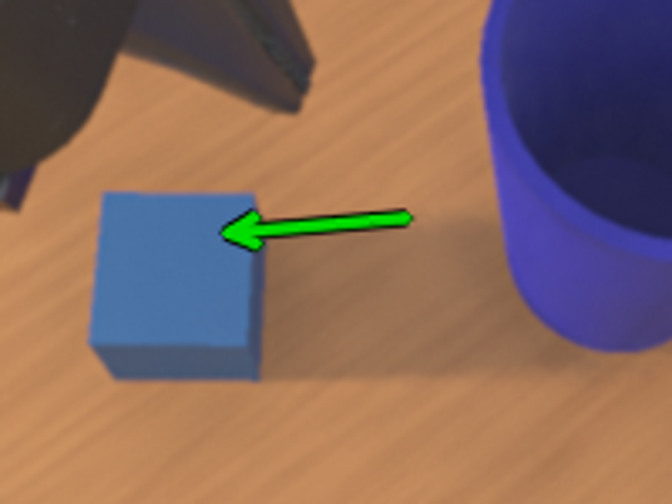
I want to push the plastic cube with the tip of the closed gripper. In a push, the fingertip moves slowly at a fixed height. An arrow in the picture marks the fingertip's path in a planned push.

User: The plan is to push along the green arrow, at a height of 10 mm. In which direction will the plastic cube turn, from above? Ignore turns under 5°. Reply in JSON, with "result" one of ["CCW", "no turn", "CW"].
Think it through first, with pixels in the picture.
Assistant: The push goes from (405, 218) to (228, 233).
In the picture, it goes mostly left.
The center of mass is at (182, 289). Projected to the push's height, it's at (186, 296).
The push's line passes above the center of mass.
Pushing left, above the center of mass, turns it counterclockwise.
Answer: {"result": "CCW"}
